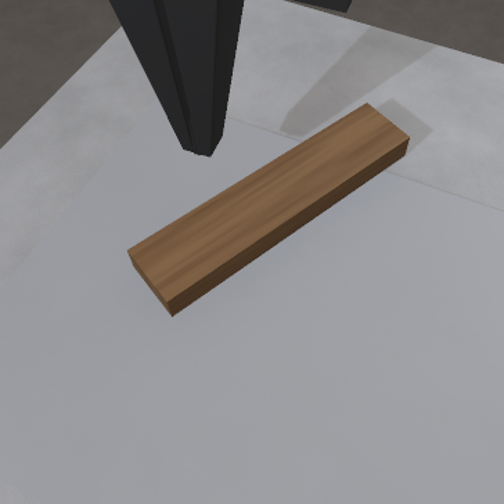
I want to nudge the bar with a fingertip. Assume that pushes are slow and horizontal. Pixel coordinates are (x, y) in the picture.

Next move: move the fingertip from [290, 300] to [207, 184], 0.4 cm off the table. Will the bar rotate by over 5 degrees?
Yes
